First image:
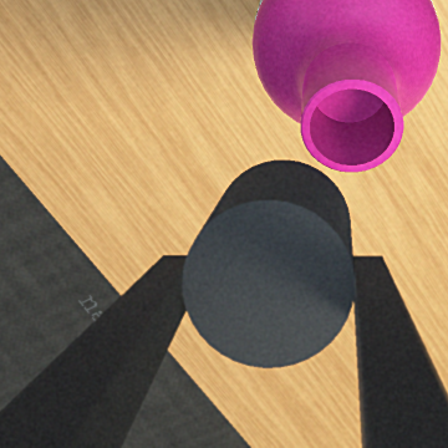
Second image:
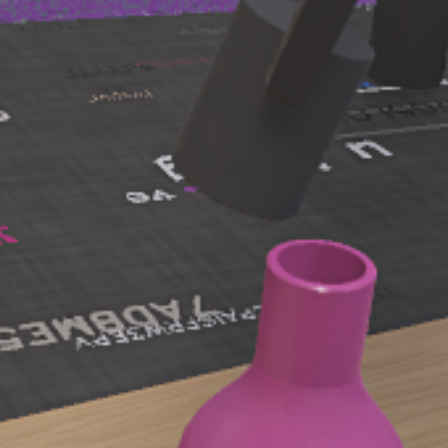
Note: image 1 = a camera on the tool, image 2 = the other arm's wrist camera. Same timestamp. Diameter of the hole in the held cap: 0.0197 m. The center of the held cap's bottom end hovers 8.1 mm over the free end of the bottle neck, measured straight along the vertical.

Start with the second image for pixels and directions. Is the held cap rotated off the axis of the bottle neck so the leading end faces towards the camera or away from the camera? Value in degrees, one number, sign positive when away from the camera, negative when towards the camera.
-2
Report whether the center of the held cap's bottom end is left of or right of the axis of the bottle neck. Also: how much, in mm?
16.7 mm left
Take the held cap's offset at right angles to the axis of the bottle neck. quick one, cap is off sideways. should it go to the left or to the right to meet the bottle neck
to the right
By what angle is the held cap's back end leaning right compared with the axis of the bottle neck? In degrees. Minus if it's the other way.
18
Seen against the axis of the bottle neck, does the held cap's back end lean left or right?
Right
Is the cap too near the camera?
No
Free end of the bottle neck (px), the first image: [352, 128]
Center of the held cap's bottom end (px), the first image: [283, 226]
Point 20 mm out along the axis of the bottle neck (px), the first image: [355, 183]
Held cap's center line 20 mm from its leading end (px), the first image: [274, 260]
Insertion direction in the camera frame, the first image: [-0.01, -0.39, 0.92]
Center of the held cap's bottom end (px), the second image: [234, 182]
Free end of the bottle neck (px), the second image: [322, 263]
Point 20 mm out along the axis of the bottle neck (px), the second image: [337, 155]
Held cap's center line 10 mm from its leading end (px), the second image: [257, 133]
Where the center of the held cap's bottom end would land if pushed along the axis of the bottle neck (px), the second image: [230, 224]
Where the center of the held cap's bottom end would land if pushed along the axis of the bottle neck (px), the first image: [285, 202]
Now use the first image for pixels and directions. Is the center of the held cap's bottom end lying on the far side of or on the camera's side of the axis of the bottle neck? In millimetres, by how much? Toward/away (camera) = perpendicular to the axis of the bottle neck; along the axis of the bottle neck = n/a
16.0 mm to the far side
